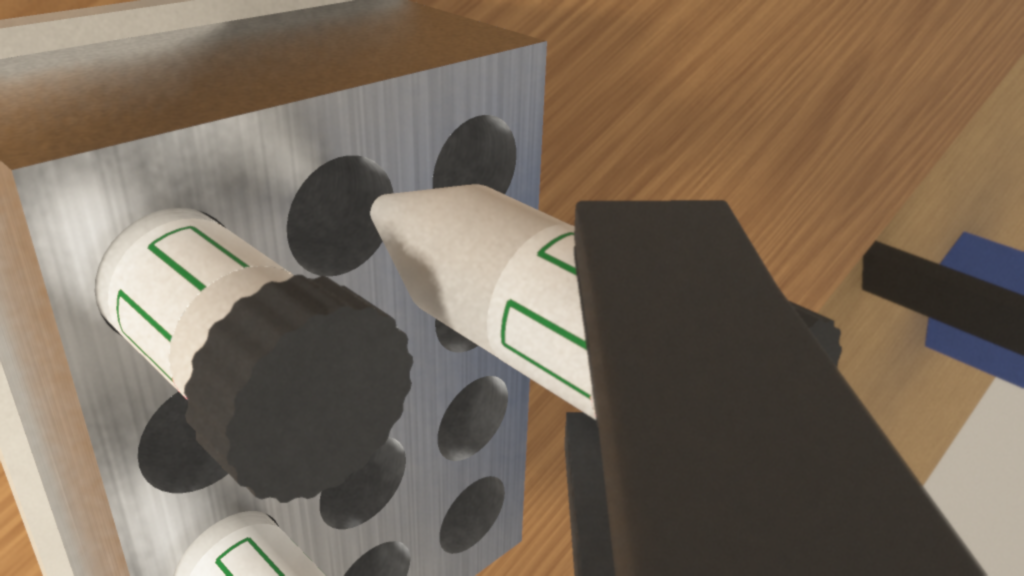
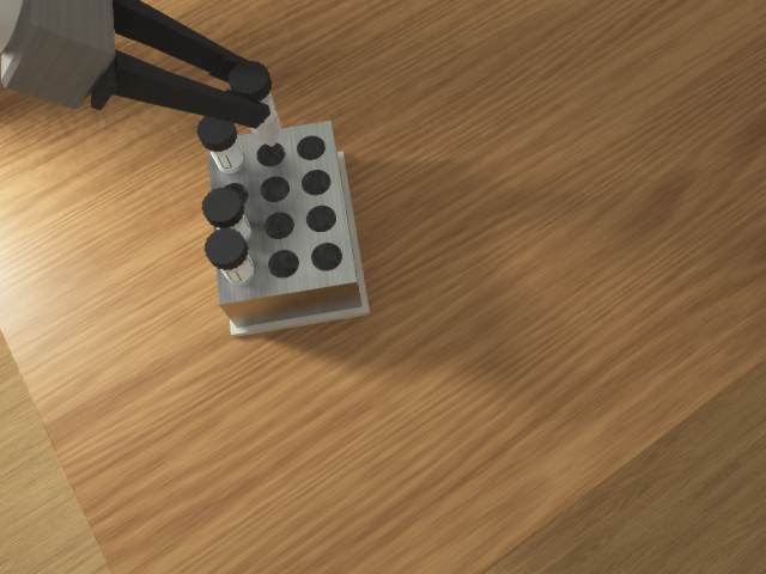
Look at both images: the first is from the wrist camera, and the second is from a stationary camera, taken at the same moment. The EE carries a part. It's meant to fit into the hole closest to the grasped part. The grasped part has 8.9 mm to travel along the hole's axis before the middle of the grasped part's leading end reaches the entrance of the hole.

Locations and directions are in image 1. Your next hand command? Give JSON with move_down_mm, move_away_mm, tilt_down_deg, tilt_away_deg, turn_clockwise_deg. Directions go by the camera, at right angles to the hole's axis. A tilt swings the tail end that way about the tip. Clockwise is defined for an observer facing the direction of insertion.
{"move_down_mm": 4.8, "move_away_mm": 0.5, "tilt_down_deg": 0, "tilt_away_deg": 0, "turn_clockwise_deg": 0}
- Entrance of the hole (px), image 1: [343, 217]
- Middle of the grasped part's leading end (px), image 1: [383, 209]
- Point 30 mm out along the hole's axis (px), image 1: [449, 278]
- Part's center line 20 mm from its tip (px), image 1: [457, 250]
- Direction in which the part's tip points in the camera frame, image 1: [-0.70, -0.39, 0.60]
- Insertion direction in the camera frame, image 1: [-0.70, -0.39, 0.60]
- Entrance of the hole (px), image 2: [270, 154]
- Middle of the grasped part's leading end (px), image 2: [271, 143]
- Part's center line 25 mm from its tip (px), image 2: [265, 124]
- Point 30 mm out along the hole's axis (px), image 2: [263, 132]
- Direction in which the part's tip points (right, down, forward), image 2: [0.04, 0.37, 0.93]
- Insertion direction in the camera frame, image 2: [0.04, 0.37, 0.93]
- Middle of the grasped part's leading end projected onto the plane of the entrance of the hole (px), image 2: [273, 149]
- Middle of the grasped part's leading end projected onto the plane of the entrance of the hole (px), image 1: [354, 193]
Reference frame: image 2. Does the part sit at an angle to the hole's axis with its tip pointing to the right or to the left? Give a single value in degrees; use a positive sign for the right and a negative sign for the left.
0
